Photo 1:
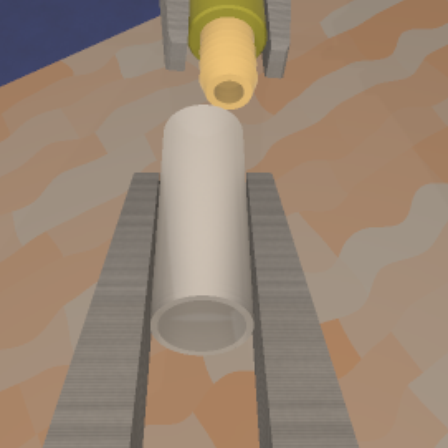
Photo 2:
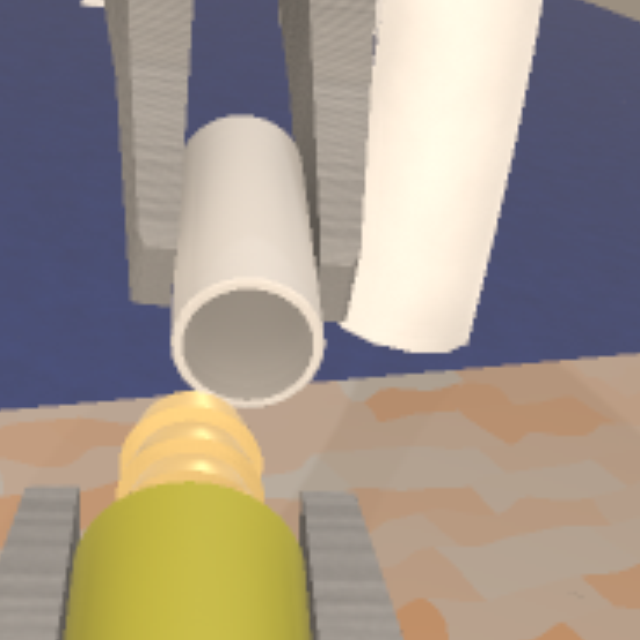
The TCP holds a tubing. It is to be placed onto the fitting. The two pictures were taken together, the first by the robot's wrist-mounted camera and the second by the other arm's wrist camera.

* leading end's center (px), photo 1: (203, 133)
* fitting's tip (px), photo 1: (229, 92)
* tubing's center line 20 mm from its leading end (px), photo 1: (202, 214)
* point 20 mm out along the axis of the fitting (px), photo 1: (231, 160)
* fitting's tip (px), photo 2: (191, 436)
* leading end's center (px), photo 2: (247, 345)
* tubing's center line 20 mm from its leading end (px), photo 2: (243, 252)
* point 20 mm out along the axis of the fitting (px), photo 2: (193, 325)
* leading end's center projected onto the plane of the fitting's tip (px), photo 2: (251, 426)
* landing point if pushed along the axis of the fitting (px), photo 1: (203, 86)
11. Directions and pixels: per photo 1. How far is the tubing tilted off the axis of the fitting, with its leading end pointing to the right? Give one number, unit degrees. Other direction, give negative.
0
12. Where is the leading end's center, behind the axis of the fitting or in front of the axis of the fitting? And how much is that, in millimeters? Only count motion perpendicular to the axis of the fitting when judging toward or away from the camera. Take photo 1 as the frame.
2 mm in front
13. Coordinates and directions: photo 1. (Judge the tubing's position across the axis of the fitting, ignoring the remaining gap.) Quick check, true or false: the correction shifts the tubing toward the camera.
False
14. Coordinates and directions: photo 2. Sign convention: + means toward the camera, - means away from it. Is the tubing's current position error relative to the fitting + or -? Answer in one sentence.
The error is +.
